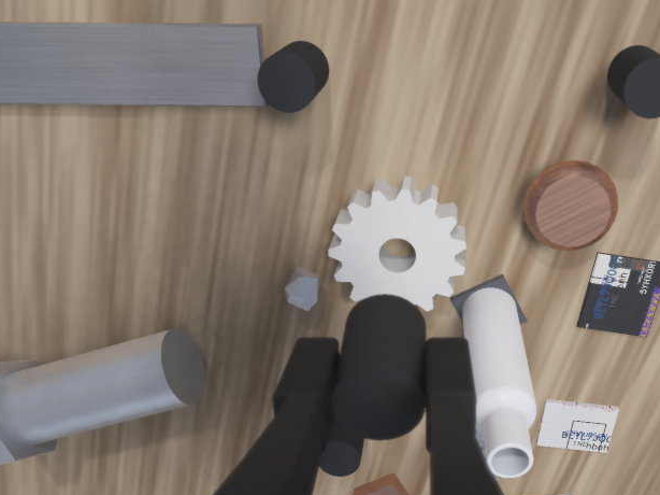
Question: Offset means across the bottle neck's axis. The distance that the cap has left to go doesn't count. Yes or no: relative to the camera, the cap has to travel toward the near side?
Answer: No

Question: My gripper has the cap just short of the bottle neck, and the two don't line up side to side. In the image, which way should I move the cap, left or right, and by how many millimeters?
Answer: Right, 30.7 mm

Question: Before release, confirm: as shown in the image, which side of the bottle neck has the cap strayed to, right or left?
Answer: Left

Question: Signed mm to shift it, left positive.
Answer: -30.7 mm
